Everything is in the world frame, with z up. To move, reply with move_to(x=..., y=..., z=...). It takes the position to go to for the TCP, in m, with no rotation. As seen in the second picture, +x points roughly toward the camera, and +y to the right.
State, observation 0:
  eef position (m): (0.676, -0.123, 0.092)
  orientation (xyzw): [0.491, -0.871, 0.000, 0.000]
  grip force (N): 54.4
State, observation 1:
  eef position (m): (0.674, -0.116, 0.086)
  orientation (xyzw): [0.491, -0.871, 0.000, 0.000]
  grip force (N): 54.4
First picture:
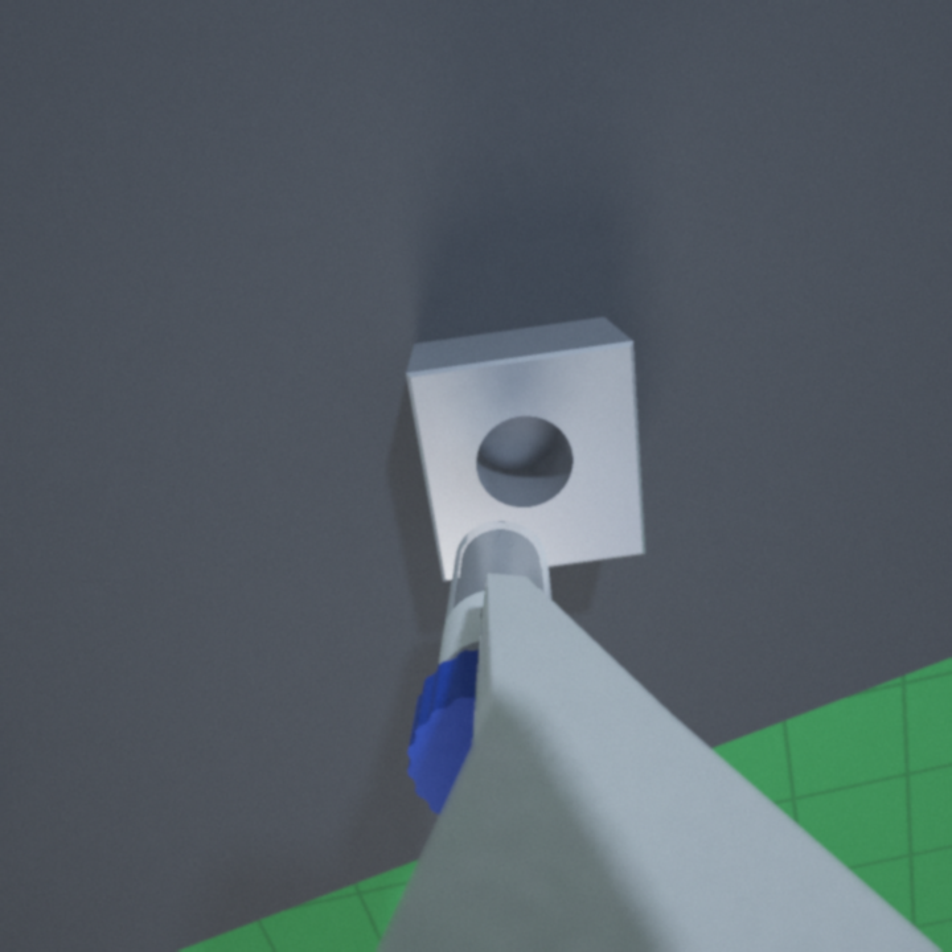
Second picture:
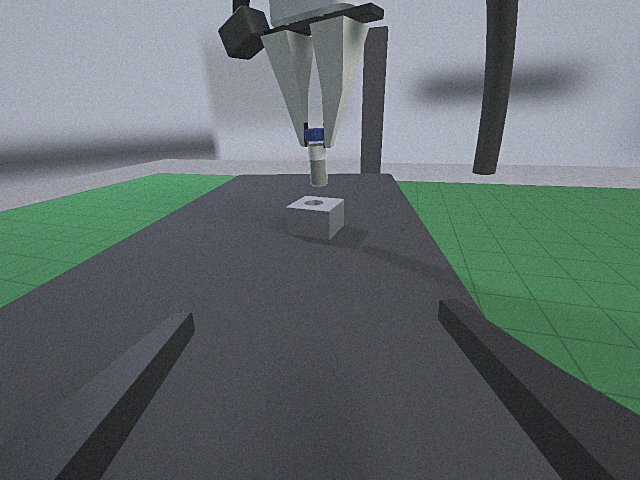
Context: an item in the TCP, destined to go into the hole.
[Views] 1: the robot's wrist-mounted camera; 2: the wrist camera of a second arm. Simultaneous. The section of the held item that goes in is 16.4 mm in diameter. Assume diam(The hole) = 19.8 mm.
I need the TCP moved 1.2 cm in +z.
move_to(x=0.674, y=-0.116, z=0.098)
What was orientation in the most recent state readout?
[0.491, -0.871, 0.000, 0.000]
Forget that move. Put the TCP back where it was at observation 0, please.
move_to(x=0.676, y=-0.123, z=0.092)
